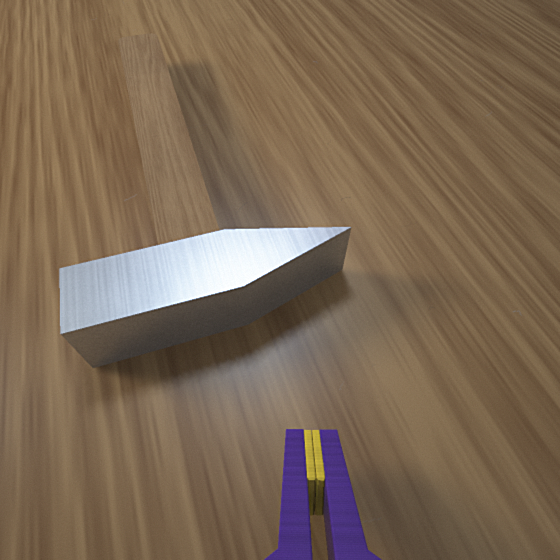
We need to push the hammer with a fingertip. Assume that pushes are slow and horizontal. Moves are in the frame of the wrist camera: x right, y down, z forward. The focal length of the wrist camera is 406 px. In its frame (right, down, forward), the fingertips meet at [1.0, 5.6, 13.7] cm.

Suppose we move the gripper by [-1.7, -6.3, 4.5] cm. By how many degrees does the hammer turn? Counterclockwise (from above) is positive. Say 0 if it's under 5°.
21

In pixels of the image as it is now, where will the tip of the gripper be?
[266, 263]

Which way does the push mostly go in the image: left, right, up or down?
up

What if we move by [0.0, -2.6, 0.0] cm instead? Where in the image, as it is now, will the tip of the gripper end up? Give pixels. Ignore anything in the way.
[310, 368]

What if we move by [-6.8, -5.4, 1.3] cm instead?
[125, 287]
